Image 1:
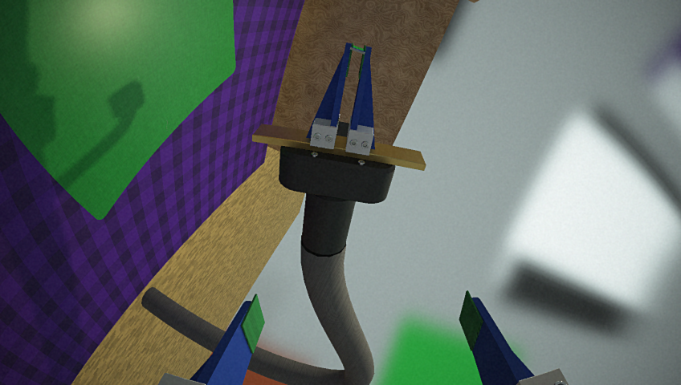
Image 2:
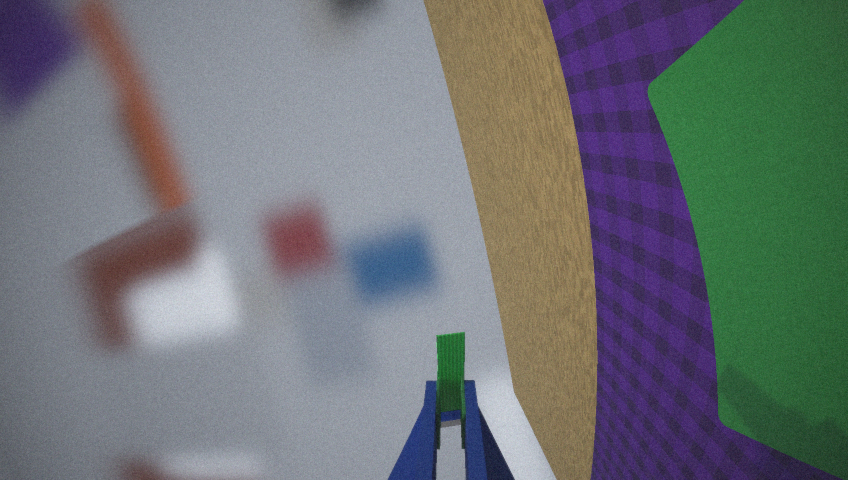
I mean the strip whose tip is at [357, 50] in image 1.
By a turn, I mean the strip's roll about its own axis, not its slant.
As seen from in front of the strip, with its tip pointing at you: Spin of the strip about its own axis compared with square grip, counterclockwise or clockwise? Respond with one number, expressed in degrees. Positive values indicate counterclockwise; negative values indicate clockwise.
-10
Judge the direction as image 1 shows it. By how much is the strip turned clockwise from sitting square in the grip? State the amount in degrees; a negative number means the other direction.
10
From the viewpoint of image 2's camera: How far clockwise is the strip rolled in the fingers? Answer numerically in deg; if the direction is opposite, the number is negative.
-10
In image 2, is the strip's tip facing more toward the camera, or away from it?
Away
